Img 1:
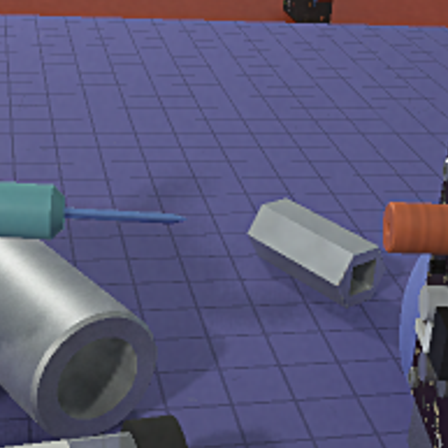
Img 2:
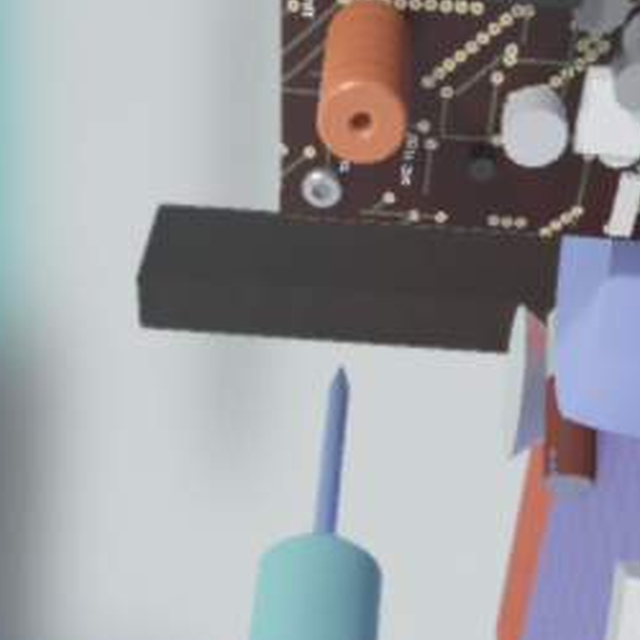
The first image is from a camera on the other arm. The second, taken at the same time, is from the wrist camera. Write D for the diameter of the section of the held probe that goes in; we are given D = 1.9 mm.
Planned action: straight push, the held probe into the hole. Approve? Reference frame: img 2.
Yes. It's lined up and straight, so guide it straight in.
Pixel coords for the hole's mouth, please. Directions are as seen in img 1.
(387, 227)
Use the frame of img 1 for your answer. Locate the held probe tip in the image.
(187, 219)
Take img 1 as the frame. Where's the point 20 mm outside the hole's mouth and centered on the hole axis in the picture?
(282, 223)
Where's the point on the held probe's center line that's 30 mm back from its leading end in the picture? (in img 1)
(20, 210)
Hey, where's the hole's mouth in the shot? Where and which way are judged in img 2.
(362, 124)
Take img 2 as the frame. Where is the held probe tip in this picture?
(341, 366)
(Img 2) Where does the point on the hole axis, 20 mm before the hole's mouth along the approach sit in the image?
(352, 242)
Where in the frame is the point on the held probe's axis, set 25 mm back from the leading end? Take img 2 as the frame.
(319, 582)
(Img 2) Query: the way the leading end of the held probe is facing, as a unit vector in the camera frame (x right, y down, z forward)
[0.08, -0.82, 0.57]
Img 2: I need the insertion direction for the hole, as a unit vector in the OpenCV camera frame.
[0.06, -0.82, 0.57]
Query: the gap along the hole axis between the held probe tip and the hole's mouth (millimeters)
37.7 mm
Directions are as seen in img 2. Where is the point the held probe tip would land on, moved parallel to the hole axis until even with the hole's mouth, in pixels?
(362, 124)
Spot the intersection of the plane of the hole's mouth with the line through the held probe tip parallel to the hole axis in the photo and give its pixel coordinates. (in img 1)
(387, 227)
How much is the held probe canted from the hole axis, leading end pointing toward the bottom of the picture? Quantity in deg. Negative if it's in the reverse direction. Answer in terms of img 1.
1
